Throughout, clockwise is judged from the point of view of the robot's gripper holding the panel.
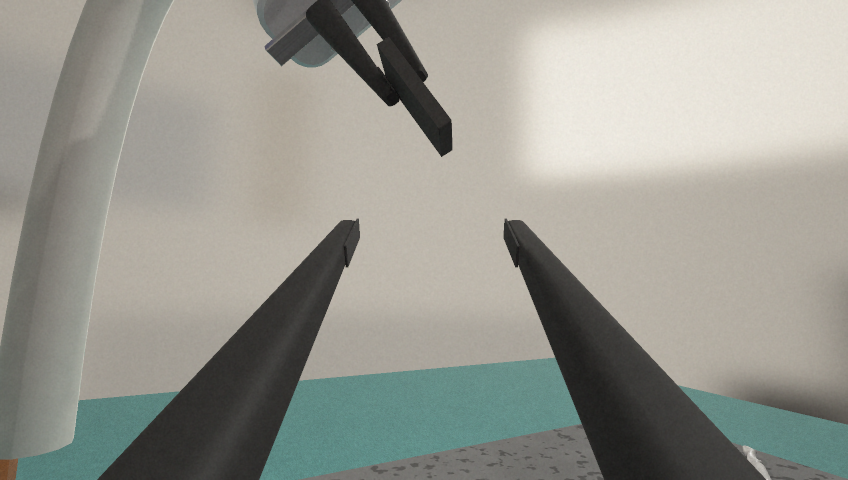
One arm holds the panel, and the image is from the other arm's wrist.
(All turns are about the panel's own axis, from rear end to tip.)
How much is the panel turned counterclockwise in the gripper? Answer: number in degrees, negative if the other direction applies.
13.2
